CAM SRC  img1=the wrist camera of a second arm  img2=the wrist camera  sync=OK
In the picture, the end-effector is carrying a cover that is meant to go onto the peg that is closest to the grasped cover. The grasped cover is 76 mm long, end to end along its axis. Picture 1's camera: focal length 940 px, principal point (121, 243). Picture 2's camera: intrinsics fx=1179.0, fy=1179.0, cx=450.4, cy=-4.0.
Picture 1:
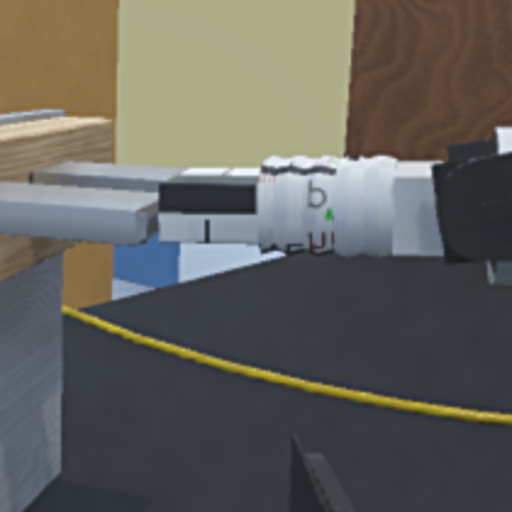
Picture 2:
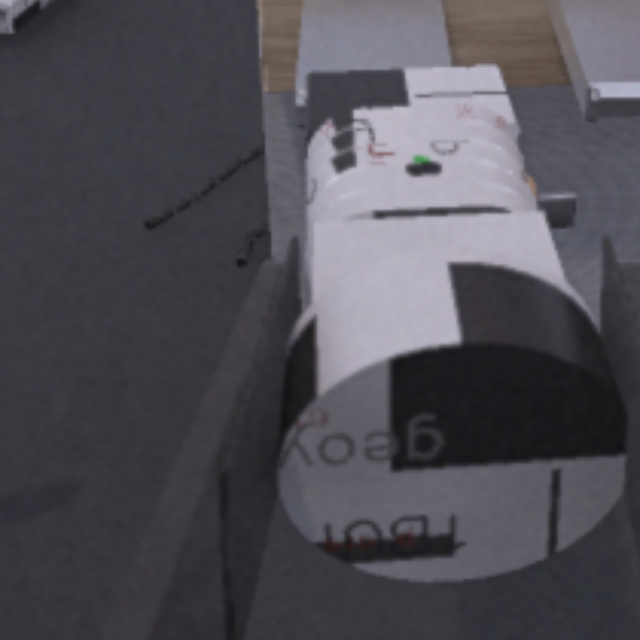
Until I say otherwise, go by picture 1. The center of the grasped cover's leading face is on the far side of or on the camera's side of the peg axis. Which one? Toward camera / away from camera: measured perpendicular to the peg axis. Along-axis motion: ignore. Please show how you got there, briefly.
Picture 1: leading end at (176, 202), peg at (162, 219)
Picture 2: leading end at (404, 101), peg at (375, 113)
Let g be the gap along the axis, d the offset away from picture 1's camera, and s the offset downward in picture 1
s ≈ -3.7 mm
In picture 1 it looks 2.7 mm out along the axis: 0.96 g + 0.27 d = 2.7
In picture 2 it looks 4.4 mm across the axis (right is positive): 0.98 d - 0.18 s = 4.4
Solving: g = 1.7 mm, d = 3.8 mm
Final answer: far side
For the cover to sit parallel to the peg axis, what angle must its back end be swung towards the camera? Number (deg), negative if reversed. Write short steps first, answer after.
If it were straight, the cover would be seen about 75° from end-on
It's seen about 76° from end-on
Its back end leans 76 - 75 = 1° away from the camera, so its leading end points towards the camera
Final answer: 1
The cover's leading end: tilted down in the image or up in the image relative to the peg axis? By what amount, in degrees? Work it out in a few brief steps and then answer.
Leading end at (176, 202)
50 mm back along its center line: (429, 205)
If it were straight, that would be at (428, 221)
The difference has a component of 16.2 px up in the image
At about 5.22 px/mm, that's 16.2 / 5.22 = 3.1 mm
Its back end leans asin(3.1 / 50) = 4° that way, so its leading end points down in the image
Final answer: 4° down
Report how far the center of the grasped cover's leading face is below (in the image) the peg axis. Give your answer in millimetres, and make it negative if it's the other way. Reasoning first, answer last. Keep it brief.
Leading end at (176, 202), peg at (162, 219)
Gap along the axis ≈ 1.7 mm
Pushed straight on, it lands at (168, 202)
Its miss has a component of 17.7 px up in the image
Scale that way ≈ 4.84 px/mm
Offset = 17.7 / 4.84 = 3.7 mm
Final answer: -3.7
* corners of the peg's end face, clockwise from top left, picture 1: (145, 213), (178, 196), (177, 224), (144, 244)
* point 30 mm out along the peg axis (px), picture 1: (310, 231)
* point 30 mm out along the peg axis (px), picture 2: (379, 229)
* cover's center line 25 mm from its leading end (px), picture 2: (416, 186)
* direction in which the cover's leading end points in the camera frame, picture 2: [-0.11, -0.38, 0.92]
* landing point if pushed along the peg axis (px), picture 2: (403, 96)
